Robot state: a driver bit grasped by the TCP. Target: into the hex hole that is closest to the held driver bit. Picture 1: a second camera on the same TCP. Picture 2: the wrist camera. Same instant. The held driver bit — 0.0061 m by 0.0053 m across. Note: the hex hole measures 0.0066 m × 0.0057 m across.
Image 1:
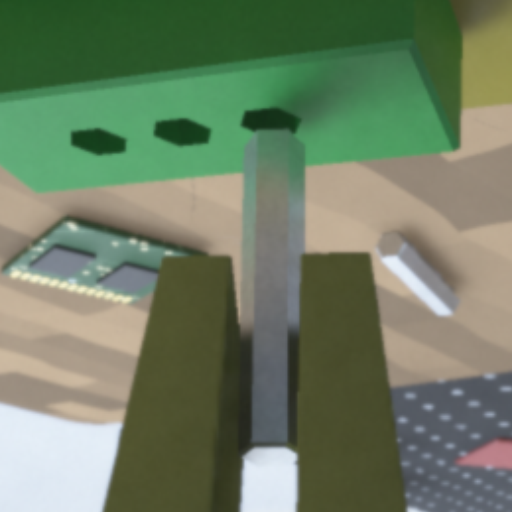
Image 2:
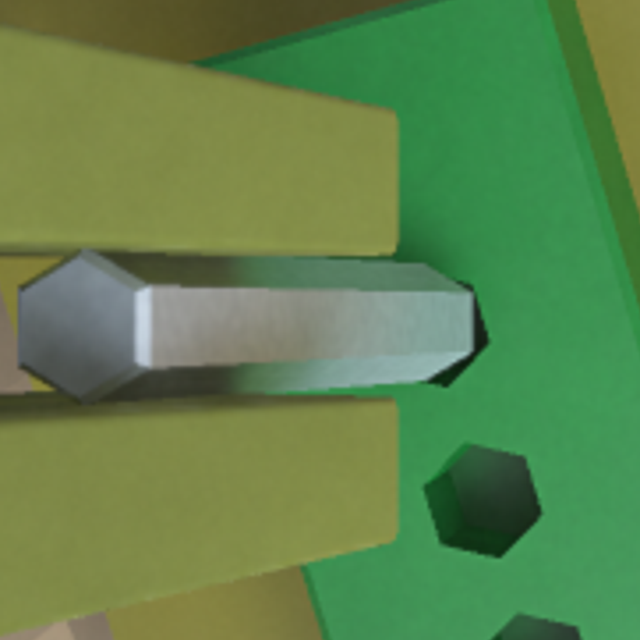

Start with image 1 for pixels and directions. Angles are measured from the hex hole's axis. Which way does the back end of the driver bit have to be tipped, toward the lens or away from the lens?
Away from the lens
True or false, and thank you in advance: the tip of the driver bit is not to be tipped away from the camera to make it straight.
True
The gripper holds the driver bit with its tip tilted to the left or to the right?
The tip is tilted to the left.
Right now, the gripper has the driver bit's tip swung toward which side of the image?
Left
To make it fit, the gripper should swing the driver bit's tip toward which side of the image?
Right
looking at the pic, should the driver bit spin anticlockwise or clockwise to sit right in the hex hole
anticlockwise
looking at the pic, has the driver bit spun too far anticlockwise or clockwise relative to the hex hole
clockwise
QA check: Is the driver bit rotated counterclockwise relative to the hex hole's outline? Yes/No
No
